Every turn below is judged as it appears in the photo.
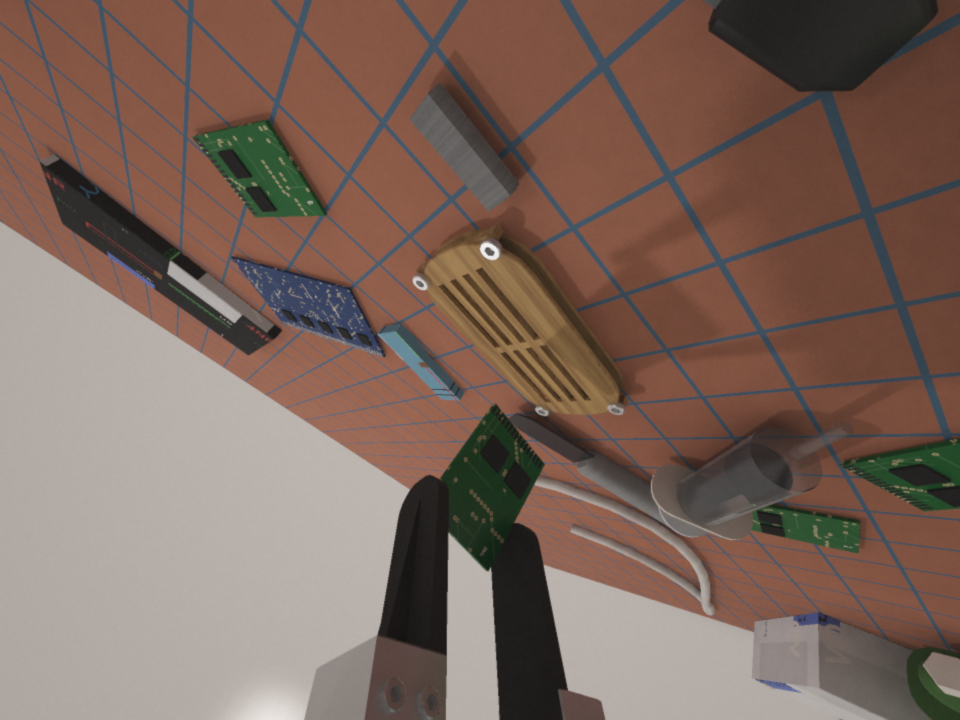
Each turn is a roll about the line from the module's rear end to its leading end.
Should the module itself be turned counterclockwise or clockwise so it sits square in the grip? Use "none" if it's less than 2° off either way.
none
